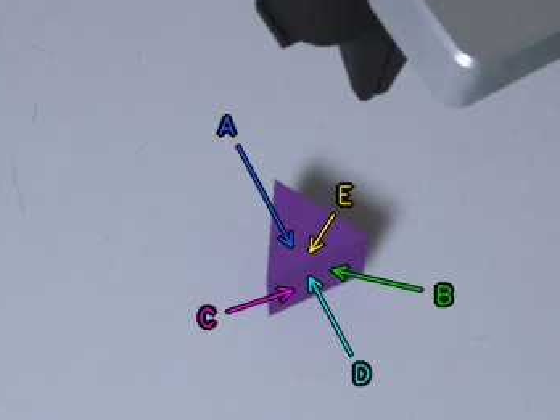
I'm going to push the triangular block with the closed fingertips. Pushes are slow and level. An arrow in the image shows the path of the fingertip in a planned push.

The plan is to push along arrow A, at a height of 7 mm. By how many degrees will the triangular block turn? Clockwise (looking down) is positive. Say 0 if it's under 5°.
0

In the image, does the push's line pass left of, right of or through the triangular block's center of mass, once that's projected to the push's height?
Through it

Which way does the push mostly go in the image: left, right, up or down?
down

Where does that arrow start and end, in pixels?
From (238, 146) to (291, 246)
